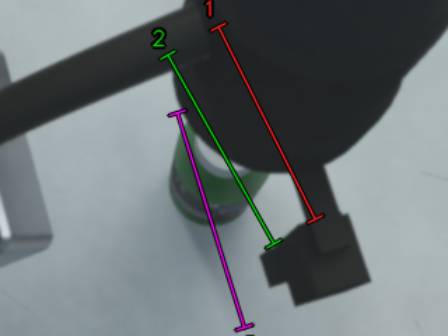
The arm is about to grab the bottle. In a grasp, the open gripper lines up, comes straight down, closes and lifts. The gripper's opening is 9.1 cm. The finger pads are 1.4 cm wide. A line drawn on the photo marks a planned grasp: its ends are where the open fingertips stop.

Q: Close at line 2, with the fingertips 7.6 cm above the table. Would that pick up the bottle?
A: Yes.
